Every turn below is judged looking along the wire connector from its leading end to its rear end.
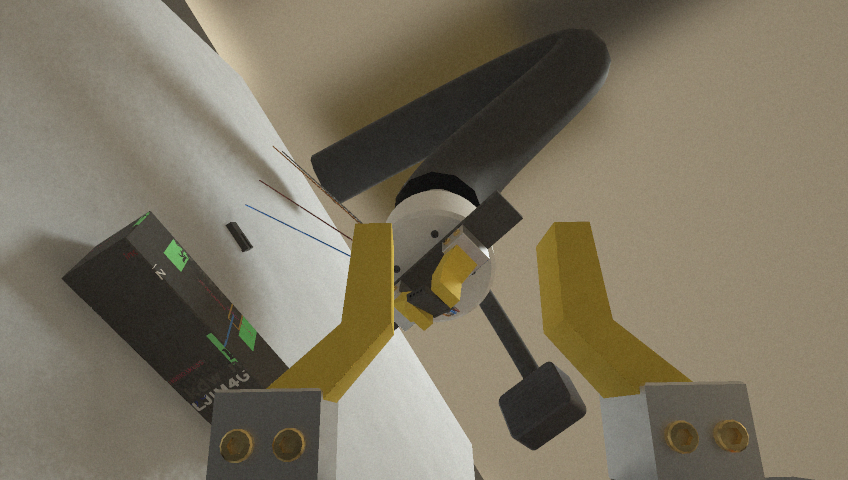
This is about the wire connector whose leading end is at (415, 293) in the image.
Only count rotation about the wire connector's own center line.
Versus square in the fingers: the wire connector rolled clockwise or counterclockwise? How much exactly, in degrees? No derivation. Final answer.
Clockwise, 16.6°

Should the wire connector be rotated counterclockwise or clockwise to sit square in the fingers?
Counterclockwise
